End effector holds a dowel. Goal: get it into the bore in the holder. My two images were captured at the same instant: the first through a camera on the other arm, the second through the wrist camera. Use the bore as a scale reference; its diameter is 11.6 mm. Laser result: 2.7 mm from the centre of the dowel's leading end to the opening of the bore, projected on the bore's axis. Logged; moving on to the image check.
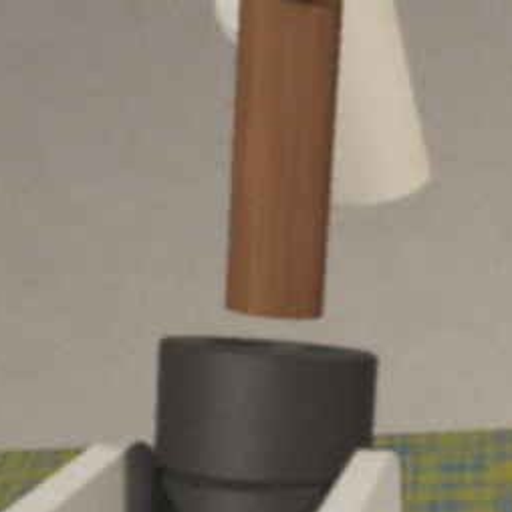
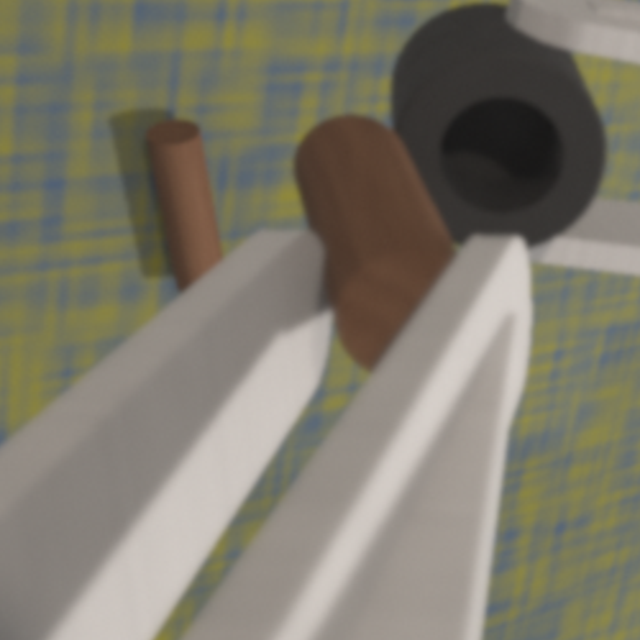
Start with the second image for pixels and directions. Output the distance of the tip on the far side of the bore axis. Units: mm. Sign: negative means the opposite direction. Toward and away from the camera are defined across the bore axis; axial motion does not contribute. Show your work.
The second image: tip at (350, 166), bore at (502, 155)
The first image: tip at (274, 311), bore at (271, 345)
Let g be the gap along the axis, d the offset away from the second image's camera, and s the offset to the right in the second image
s ≈ -13.6 mm
In the second image it looks -1.8 mm out along the axis: 0.3 g + 0.94 d + 0.14 s = -1.8
In the first image it looks 3.6 mm out along the axis: 1.0 g - 0.06 s = 3.6
Solving: g = 2.8 mm, d = -0.8 mm
So: -0.8
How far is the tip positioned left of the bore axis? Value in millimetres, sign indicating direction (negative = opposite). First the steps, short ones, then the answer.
Tip at (350, 166), bore at (502, 155)
Gap along the axis ≈ 2.7 mm
Pushed straight in, it lands at (351, 158)
Its miss has a component of 150.6 px left
Scale that way ≈ 11.08 px/mm
Offset = 150.6 / 11.08 = 13.6 mm
So: 13.6
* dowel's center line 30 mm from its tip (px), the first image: (291, 11)
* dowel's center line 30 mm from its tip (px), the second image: (395, 282)
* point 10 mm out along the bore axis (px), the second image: (510, 188)
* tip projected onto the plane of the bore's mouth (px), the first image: (273, 337)
